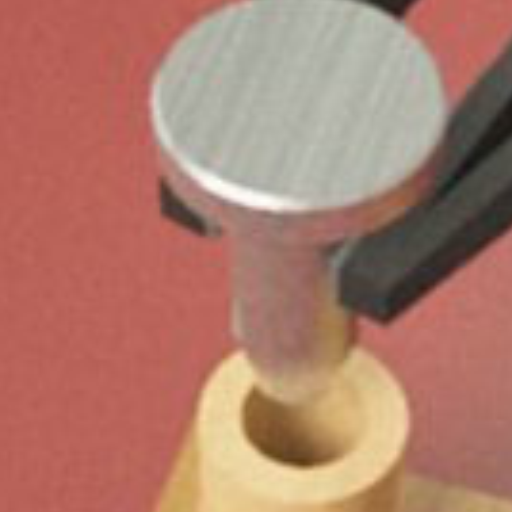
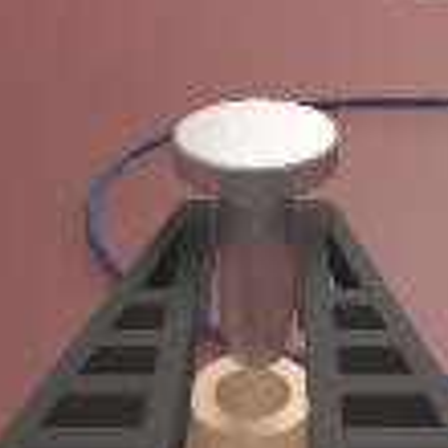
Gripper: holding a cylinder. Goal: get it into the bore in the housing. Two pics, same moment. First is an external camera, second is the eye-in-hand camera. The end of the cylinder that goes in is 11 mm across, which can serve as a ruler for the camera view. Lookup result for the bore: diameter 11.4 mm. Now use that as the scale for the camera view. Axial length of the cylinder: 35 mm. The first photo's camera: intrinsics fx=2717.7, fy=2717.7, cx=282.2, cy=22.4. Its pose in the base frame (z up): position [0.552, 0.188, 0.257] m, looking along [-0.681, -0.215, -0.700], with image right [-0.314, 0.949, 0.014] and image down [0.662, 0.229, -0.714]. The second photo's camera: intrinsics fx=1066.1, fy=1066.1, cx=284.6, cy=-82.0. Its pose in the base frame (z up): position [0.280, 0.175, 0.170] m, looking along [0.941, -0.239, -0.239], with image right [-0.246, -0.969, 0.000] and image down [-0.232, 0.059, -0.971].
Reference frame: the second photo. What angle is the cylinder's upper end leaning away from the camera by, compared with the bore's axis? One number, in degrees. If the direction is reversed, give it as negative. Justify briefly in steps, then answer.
If it were straight, the cylinder would be seen about 54° from end-on
It's seen about 55° from end-on
Its upper end leans 55 - 54 = 1° away from the camera, so its lower end points toward the camera
=> 1
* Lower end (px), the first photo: [296, 368]
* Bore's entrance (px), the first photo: [303, 416]
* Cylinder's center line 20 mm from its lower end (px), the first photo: [298, 217]
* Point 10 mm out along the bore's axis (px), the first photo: [305, 344]
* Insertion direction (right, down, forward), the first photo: [-0.01, 0.71, 0.70]
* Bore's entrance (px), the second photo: [252, 392]
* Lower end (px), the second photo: [257, 353]
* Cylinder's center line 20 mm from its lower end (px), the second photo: [256, 228]
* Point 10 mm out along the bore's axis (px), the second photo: [251, 332]
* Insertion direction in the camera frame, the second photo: [0.00, 0.97, 0.24]
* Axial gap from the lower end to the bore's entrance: 6.4 mm
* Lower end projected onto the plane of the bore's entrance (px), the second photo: [257, 391]
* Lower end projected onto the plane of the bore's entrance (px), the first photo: [295, 413]

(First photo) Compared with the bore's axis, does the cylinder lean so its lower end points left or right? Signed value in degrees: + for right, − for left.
1
